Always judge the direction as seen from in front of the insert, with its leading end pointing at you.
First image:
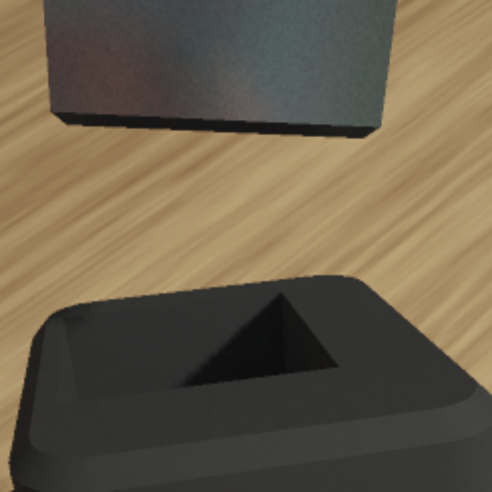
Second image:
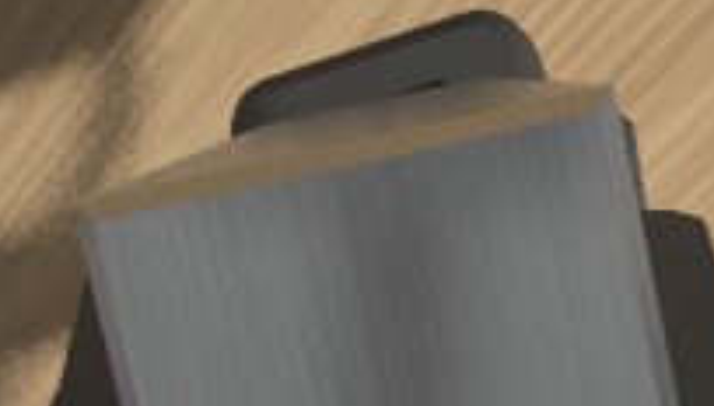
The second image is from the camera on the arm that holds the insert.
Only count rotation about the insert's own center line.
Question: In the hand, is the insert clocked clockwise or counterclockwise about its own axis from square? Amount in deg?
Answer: clockwise, 10 degrees
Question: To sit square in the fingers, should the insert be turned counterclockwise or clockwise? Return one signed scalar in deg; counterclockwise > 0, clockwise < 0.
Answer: 10
